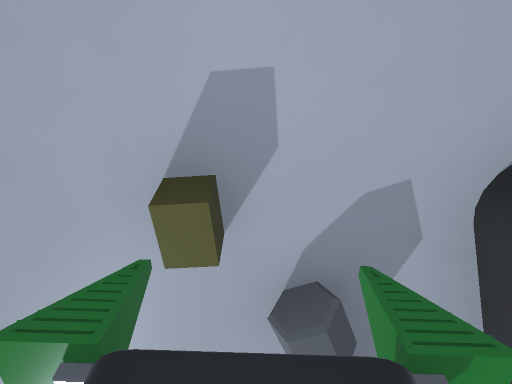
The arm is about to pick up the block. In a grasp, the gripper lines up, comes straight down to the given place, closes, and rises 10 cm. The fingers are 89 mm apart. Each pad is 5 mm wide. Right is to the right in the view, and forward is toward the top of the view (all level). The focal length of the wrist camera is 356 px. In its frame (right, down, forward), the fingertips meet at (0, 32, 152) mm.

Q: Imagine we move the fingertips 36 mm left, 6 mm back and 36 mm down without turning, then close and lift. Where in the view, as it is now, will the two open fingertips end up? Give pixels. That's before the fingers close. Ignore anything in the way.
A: (103, 227) and (272, 232)

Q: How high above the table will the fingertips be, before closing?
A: 22 mm

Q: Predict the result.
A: It's held firmly, and lifts cleanly.

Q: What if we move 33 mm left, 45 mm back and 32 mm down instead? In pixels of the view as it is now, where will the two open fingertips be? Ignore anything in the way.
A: (120, 287) and (276, 292)

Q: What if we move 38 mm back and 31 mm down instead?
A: (176, 280) and (336, 285)

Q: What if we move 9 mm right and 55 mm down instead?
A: (194, 199) and (352, 204)

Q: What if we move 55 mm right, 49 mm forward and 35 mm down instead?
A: (279, 128) and (479, 133)

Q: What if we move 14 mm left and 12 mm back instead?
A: (123, 285) and (322, 291)

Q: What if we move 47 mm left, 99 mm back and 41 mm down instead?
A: (120, 337) and (253, 341)
